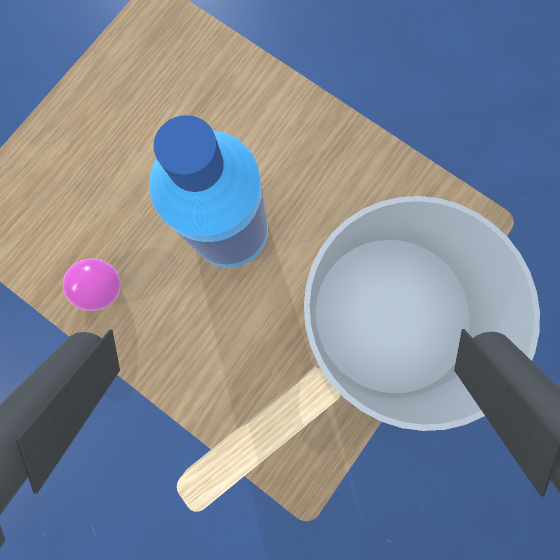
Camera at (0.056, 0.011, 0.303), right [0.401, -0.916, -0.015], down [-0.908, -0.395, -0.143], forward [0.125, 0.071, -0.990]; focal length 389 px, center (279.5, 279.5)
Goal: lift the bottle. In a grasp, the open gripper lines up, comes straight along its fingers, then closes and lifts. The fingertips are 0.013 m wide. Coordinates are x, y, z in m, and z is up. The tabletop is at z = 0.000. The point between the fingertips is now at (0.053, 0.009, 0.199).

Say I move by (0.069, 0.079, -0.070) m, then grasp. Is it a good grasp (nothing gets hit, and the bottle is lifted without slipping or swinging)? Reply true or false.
true
